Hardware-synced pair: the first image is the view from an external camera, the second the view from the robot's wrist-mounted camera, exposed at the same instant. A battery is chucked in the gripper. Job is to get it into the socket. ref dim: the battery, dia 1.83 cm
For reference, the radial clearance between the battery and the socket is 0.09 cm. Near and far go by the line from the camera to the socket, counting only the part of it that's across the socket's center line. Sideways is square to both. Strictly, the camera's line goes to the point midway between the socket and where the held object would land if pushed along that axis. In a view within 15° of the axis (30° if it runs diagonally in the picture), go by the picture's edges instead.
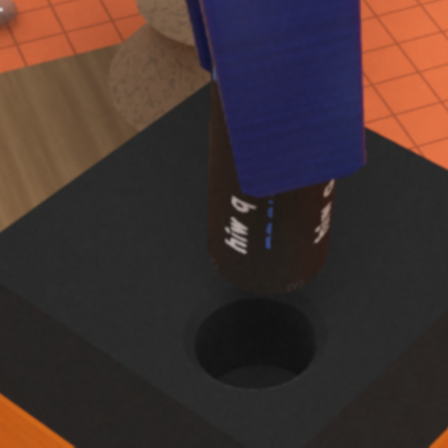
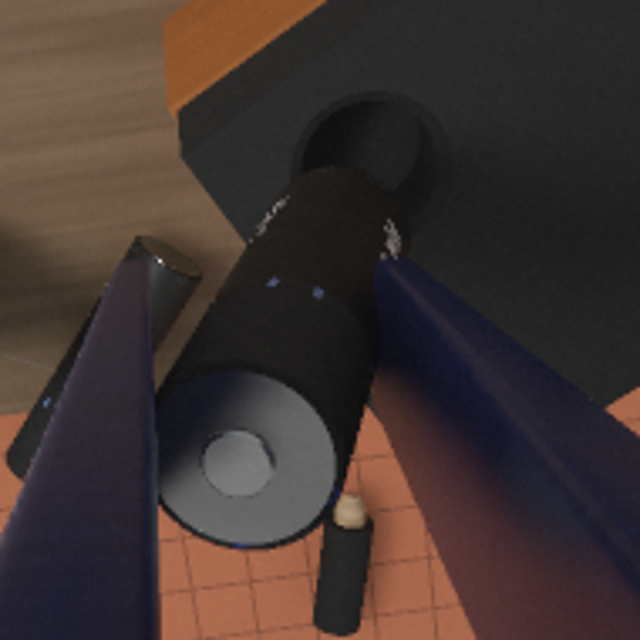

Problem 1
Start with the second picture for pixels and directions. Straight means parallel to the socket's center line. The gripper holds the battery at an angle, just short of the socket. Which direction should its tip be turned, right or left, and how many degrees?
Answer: Left, 13 degrees
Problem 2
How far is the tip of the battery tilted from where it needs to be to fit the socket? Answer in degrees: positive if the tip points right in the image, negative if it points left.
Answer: +13°
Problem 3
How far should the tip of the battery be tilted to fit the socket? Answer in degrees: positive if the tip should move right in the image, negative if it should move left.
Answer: -13°
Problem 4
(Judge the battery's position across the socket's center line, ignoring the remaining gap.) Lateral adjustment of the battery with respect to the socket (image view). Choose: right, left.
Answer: Right
